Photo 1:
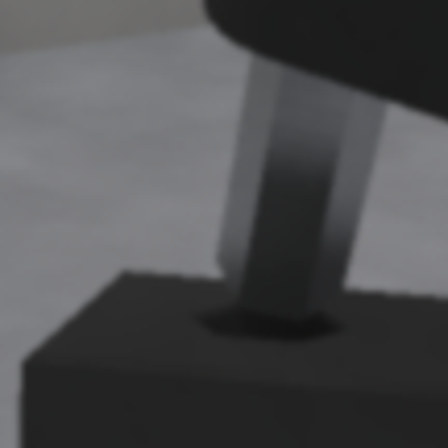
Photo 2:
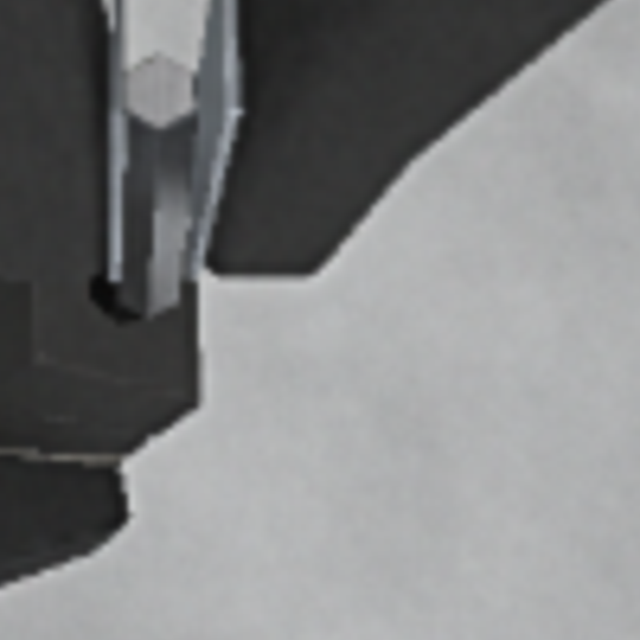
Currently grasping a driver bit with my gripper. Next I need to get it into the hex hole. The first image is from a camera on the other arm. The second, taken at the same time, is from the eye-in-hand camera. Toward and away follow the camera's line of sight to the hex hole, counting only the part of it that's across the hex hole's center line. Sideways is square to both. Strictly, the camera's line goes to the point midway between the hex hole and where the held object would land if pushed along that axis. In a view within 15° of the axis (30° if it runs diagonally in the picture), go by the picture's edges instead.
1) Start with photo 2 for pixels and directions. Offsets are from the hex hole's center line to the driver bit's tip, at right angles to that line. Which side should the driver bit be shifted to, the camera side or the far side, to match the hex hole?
The camera side, 1.3 mm.
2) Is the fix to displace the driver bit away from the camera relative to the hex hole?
No
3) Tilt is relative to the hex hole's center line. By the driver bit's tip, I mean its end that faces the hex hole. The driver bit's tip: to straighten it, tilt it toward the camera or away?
Toward, by 30°.
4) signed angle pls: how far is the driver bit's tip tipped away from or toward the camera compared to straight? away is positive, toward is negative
+30°
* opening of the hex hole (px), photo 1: (269, 322)
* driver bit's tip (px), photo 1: (278, 279)
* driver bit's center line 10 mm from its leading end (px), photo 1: (312, 113)
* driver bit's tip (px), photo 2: (147, 287)
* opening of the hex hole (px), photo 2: (119, 289)
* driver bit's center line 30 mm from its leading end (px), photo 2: (156, 140)
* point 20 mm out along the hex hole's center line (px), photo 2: (255, 175)
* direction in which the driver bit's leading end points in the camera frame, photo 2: [0.03, 0.25, 0.97]
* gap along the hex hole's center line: 0.0015 m
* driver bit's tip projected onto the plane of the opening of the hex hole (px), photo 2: (138, 295)
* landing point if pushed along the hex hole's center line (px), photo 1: (276, 312)
